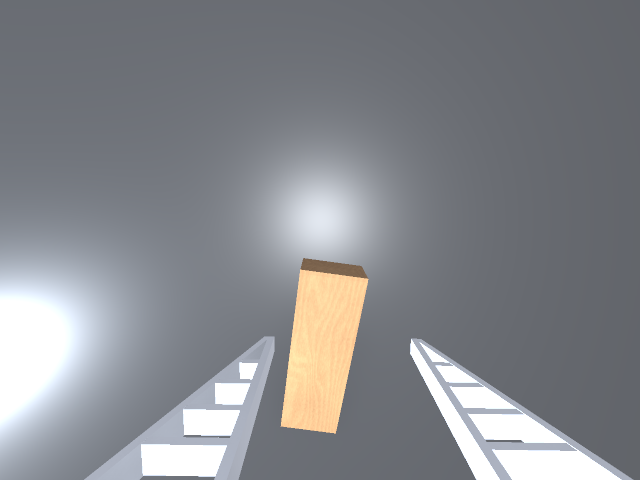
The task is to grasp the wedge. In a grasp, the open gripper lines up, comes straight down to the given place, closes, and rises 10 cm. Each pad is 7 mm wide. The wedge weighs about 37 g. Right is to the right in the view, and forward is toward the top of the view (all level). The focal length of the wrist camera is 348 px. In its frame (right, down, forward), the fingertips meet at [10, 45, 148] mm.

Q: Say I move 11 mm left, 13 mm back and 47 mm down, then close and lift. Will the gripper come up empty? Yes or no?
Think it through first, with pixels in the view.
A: Open fingertips: [266, 329] and [368, 331]
Their height above the table: 13 mm
Way in: clear.
The fingers overlap it by 9 mm from their tips.
Width at the pads: 34 mm
Once gripped, the pads press on it about 5° from head-on.
Weight: about 37 g
Center of mass: [323, 331], 2 mm horizontally from the middle of where it's gripped
The pads can hold that.
Answer: No

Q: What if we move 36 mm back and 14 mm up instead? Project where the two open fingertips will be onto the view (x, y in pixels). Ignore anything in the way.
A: [271, 444] and [416, 446]

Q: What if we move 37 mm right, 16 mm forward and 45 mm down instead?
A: [352, 279] and [458, 281]

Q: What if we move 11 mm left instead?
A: [247, 343] and [383, 345]

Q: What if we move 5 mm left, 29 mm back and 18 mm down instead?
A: [269, 384] and [388, 386]
